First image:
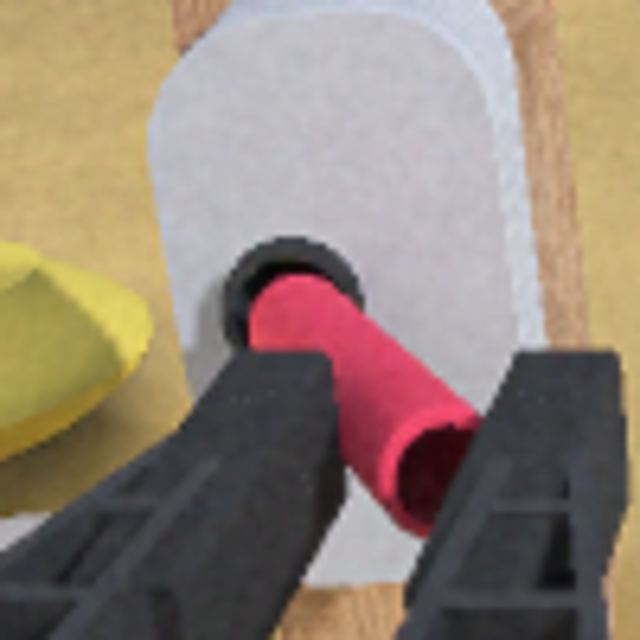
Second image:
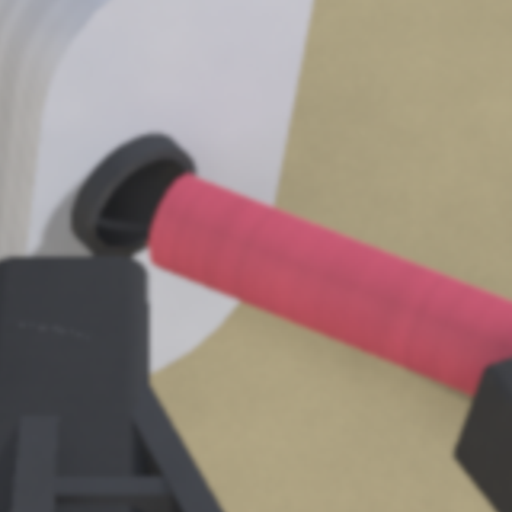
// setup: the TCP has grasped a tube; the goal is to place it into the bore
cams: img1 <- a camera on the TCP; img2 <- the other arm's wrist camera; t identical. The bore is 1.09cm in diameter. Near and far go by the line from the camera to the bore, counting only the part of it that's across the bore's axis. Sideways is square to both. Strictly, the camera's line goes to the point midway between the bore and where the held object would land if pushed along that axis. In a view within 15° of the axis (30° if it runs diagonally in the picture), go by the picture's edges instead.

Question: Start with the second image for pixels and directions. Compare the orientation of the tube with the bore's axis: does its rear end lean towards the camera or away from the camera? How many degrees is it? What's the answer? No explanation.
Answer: away, 8°
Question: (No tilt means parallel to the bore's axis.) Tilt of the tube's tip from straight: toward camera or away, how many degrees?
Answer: Toward, 8°
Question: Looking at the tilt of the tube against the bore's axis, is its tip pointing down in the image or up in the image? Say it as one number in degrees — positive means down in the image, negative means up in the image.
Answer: 20
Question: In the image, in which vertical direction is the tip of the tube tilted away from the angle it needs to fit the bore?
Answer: Down
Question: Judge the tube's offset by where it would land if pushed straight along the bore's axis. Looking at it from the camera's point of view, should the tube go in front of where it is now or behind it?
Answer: front
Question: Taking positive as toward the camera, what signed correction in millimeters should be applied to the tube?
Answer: +1.1 mm
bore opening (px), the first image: (289, 314)
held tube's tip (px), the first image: (299, 326)
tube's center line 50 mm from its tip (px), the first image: (422, 452)
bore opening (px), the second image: (141, 205)
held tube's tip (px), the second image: (174, 221)
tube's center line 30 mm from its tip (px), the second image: (439, 327)
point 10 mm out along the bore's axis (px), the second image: (203, 264)
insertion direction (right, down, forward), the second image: [-0.62, -0.62, 0.49]
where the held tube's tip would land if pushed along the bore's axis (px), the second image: (153, 201)
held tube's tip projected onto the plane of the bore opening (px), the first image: (305, 314)
